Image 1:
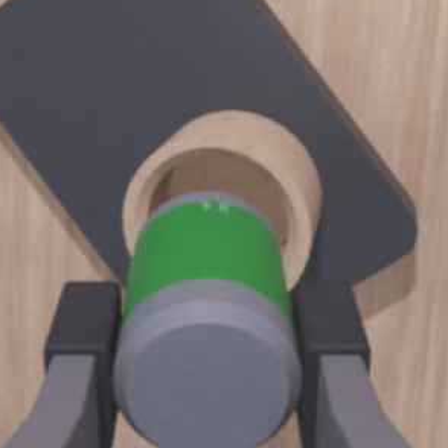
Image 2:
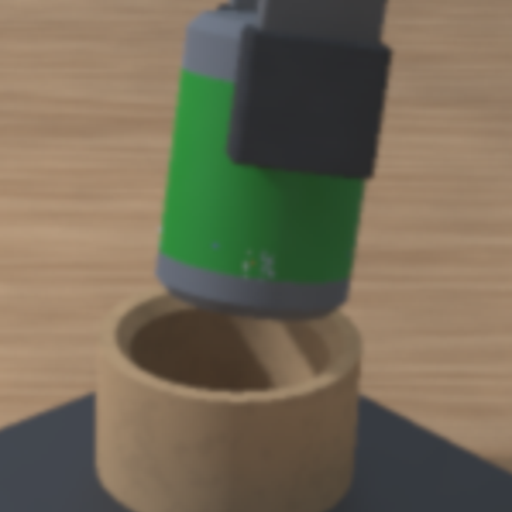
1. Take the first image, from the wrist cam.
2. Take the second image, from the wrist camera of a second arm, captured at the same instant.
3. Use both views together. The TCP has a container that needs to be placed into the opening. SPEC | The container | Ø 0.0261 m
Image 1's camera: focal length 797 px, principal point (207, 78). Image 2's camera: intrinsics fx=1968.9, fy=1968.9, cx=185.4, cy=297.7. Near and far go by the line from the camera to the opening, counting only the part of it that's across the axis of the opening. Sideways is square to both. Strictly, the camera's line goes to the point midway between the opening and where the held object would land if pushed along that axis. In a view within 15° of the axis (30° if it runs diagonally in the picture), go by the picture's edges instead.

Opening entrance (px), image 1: (214, 228)
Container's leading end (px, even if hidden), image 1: (207, 252)
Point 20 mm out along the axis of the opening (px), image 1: (186, 273)
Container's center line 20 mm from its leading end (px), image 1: (207, 317)
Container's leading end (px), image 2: (249, 300)
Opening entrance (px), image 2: (229, 336)
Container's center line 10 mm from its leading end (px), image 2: (259, 227)
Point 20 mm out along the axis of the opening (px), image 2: (235, 200)
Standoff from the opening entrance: 5.5 mm
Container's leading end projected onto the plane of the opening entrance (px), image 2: (247, 336)
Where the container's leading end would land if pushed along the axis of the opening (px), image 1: (214, 240)
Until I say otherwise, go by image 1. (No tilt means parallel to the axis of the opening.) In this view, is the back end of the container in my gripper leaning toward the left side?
No
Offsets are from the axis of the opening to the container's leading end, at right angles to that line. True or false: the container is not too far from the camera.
False
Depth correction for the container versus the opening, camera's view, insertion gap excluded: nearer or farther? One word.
nearer
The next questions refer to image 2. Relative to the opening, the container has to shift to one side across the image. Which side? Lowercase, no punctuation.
left
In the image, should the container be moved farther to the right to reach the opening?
No
